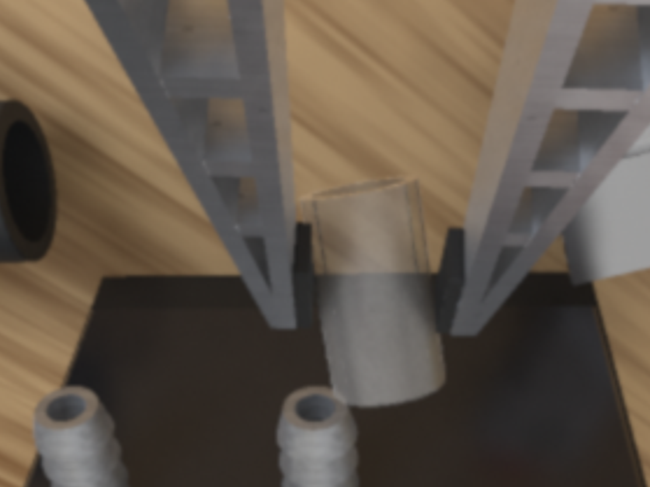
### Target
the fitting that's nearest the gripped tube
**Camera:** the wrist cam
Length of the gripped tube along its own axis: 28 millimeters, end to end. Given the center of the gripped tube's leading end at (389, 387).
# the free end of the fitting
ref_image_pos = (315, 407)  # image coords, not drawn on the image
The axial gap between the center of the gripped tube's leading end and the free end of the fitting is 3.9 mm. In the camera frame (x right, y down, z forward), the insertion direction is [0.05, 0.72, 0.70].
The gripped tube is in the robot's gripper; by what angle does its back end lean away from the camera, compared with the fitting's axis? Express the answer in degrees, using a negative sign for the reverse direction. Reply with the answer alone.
24
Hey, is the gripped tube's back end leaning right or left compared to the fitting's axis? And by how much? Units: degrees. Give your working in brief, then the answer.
Leading end at (389, 387)
20 mm back along its center line: (368, 248)
If it were straight, that would be at (390, 270)
The difference has a component of 19.6 px left
At about 7.64 px/mm, that's 19.6 / 7.64 = 2.6 mm
Its back end leans asin(2.6 / 20) = 7° that way, so its leading end points right
Answer: 7 degrees left
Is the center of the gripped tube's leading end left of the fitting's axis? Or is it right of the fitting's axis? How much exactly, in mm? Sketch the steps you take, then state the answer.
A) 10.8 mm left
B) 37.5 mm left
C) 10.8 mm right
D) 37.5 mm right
Leading end at (389, 387), fitting at (315, 407)
Gap along the axis ≈ 3.9 mm
Pushed straight on, it lands at (389, 407)
Its miss has a component of 74.5 px right
Scale that way ≈ 6.88 px/mm
Offset = 74.5 / 6.88 = 10.8 mm
Answer: C
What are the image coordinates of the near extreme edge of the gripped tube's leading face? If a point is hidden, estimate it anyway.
(389, 405)
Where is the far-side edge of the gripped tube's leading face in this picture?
(390, 371)
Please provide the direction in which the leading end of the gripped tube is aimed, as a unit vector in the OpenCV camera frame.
[0.17, 0.93, 0.33]
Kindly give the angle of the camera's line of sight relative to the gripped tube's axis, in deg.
72
